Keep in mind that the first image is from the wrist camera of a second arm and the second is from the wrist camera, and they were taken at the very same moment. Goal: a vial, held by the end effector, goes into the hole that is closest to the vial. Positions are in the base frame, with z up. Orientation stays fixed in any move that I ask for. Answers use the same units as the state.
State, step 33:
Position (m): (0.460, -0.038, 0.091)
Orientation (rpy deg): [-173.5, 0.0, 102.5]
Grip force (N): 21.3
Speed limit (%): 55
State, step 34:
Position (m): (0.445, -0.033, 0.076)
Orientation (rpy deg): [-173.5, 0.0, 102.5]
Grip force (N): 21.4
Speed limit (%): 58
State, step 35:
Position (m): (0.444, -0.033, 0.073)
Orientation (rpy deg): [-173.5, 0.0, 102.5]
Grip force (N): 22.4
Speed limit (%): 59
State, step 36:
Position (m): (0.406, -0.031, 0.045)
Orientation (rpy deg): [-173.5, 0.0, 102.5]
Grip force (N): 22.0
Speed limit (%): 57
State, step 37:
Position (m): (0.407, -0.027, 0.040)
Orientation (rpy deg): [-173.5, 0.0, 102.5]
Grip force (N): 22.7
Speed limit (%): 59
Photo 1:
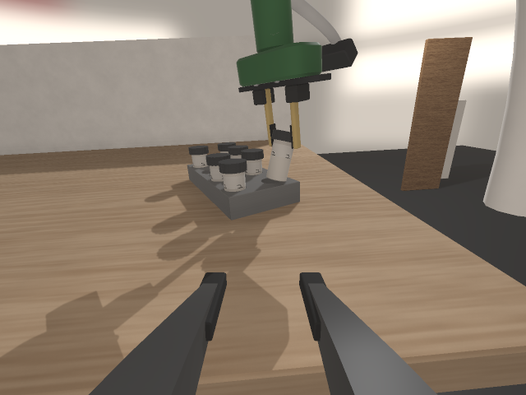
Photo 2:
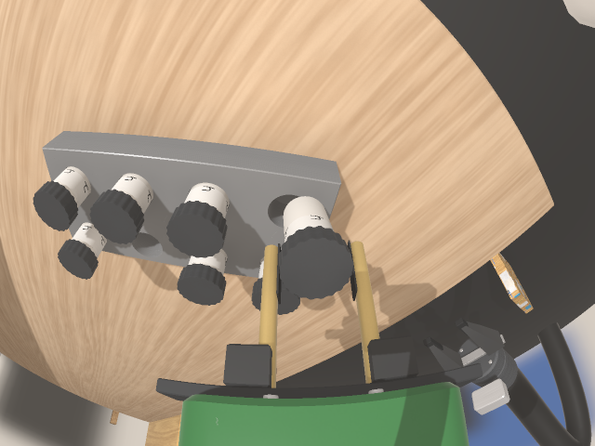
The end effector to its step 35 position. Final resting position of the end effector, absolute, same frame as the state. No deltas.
(0.444, -0.033, 0.073)
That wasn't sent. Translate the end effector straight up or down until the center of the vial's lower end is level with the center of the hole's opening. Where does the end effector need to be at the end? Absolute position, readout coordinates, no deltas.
(0.407, -0.027, 0.036)
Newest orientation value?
[-173.5, 0.0, 102.5]
